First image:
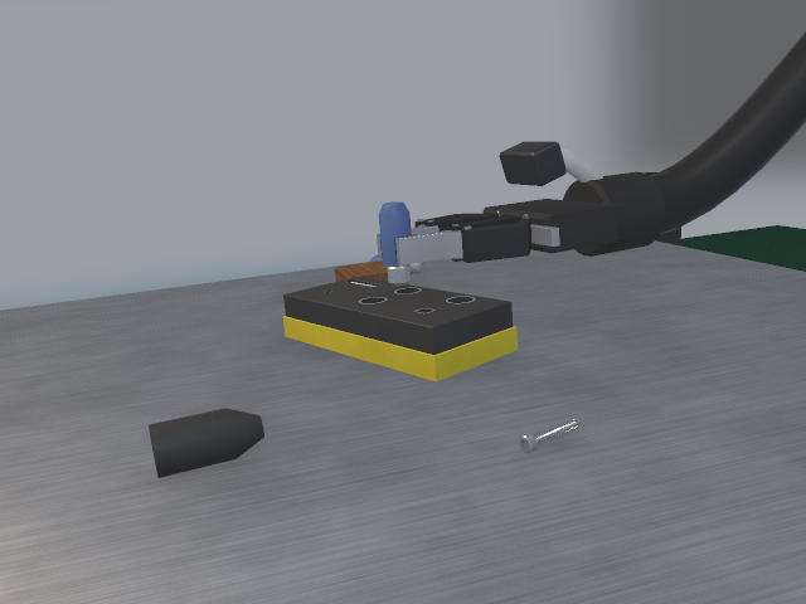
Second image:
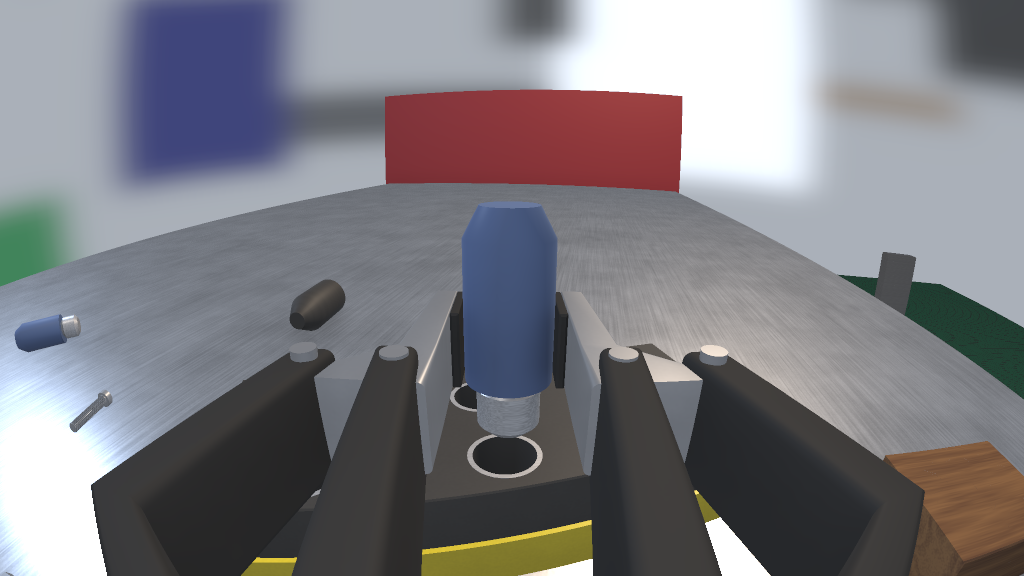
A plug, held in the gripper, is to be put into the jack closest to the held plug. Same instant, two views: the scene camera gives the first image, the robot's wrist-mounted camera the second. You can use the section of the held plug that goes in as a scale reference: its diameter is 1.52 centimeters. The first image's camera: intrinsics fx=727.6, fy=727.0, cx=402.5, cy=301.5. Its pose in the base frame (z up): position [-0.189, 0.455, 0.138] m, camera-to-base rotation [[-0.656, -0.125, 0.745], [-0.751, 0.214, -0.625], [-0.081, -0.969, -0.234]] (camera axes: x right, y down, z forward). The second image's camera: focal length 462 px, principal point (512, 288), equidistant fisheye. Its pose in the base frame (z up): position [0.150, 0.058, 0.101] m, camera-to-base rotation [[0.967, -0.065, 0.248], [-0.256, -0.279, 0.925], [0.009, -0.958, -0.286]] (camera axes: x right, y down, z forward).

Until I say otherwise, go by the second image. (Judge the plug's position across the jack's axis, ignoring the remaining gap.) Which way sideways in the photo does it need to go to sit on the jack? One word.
left

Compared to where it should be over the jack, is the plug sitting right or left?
right

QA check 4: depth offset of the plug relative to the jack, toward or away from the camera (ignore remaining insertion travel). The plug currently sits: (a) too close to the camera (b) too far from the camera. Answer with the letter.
b

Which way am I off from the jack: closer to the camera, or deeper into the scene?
Deeper into the scene.

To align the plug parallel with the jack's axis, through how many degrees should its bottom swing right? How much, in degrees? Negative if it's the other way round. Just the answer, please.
0

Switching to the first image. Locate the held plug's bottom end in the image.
(400, 284)

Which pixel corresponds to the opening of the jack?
(407, 290)

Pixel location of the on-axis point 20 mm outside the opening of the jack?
(405, 261)

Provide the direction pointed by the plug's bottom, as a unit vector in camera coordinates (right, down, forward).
[0.08, 0.97, 0.23]

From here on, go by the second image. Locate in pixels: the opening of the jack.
(504, 454)

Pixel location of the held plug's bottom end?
(508, 425)

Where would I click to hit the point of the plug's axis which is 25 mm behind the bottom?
(508, 333)

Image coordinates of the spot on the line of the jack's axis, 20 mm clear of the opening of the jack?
(505, 384)

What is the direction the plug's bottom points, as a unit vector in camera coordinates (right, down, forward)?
[-0.01, 0.96, 0.29]

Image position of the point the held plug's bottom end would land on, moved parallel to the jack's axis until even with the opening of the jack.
(508, 443)

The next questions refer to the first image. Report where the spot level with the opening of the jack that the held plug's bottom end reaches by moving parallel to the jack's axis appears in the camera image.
(400, 291)
